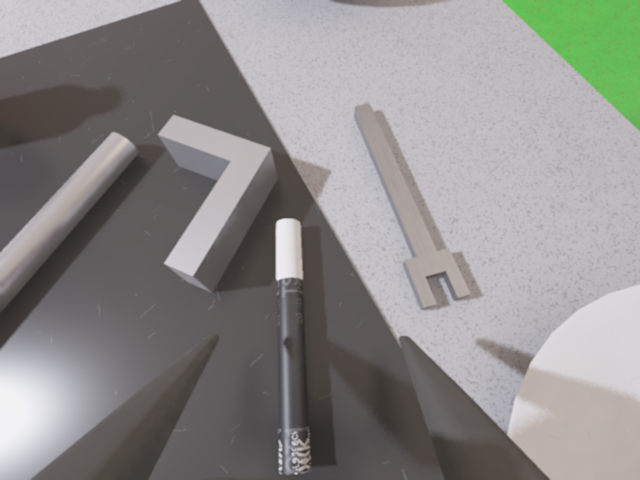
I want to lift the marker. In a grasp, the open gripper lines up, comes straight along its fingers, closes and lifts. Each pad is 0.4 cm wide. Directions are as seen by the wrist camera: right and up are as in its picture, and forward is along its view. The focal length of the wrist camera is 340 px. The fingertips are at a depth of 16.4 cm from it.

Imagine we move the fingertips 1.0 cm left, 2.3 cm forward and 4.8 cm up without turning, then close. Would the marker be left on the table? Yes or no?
Yes

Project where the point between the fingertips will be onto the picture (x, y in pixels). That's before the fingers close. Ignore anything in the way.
(292, 237)

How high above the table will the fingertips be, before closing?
4.3 cm

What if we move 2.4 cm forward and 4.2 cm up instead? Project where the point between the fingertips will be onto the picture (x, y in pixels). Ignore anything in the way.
(309, 249)

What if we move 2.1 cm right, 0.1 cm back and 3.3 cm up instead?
(351, 270)
